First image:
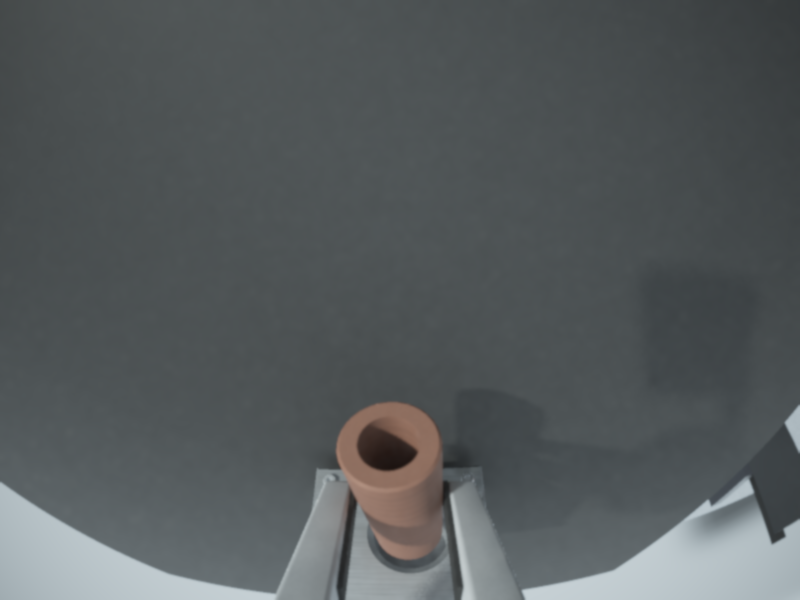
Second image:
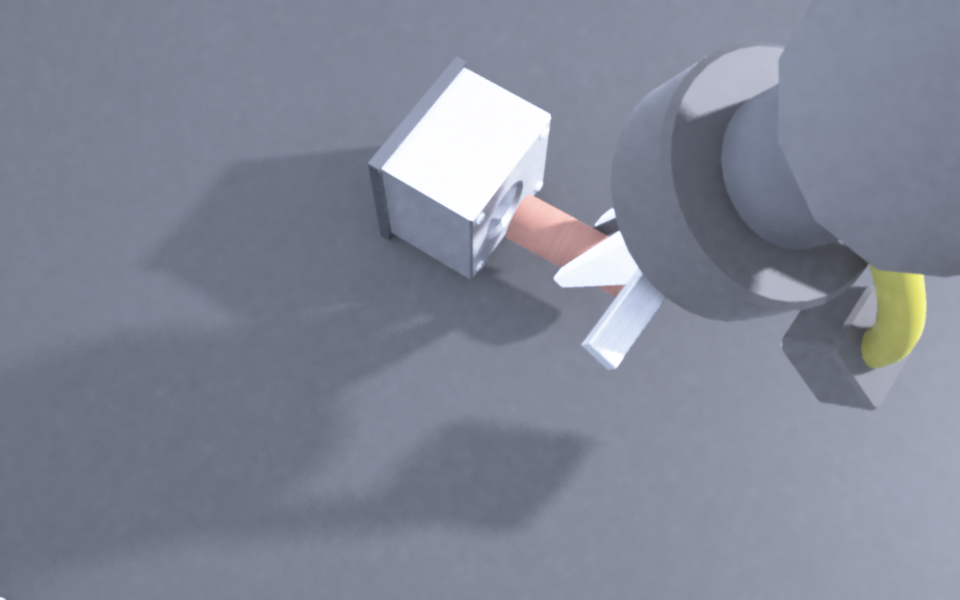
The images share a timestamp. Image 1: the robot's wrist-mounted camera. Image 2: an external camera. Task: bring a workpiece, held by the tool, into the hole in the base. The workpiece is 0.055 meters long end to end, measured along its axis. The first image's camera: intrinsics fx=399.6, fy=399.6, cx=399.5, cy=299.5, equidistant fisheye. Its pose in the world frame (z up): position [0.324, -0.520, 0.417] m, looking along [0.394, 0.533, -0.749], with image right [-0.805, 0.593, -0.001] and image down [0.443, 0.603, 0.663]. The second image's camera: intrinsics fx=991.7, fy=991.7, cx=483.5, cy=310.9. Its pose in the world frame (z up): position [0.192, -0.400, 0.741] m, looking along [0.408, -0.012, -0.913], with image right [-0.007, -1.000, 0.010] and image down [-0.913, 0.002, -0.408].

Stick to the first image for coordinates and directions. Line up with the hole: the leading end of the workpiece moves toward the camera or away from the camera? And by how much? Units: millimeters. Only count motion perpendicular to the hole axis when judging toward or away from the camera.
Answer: Away, 0.3 mm
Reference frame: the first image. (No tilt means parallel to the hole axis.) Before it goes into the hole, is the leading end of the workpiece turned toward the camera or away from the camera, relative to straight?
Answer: toward
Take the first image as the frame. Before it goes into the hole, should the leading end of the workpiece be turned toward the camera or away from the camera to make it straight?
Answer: away
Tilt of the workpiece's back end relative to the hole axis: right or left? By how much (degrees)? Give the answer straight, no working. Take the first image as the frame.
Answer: Left, 2.3°
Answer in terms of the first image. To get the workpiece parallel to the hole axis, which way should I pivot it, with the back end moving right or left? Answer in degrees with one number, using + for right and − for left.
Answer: 2.3
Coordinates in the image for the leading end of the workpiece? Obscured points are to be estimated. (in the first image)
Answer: (409, 528)
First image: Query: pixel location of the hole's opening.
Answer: (410, 532)
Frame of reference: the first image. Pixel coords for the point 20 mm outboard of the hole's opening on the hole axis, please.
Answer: (409, 514)
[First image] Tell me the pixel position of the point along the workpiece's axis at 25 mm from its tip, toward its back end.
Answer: (402, 500)
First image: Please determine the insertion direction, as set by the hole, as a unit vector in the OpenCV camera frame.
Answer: [0.05, 0.75, 0.66]
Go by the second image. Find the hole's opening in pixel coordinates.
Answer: (505, 210)
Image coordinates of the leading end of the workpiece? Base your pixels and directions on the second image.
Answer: (518, 216)
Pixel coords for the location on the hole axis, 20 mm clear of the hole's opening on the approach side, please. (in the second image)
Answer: (546, 233)
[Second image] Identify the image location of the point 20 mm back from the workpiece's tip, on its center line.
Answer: (560, 238)
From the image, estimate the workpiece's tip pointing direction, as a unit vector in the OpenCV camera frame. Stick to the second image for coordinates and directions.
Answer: [-0.86, -0.48, 0.18]
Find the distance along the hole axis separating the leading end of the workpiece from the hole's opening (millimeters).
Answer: 6.1 mm
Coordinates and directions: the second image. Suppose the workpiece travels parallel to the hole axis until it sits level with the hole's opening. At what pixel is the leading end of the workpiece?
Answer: (505, 209)
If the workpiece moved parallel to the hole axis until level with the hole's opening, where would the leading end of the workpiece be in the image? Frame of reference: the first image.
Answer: (409, 533)
